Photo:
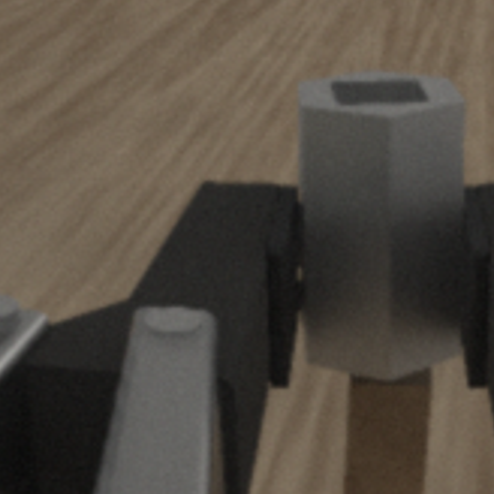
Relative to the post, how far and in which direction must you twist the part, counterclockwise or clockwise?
Twist it 7° clockwise.
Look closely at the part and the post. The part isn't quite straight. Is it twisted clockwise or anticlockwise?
anticlockwise
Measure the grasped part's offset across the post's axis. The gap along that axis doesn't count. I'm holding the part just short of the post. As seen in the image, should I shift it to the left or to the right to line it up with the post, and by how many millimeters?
To the right, 1.5 mm
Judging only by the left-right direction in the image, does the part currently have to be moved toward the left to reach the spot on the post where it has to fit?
No
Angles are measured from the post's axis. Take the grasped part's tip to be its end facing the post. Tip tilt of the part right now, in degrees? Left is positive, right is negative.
-3°
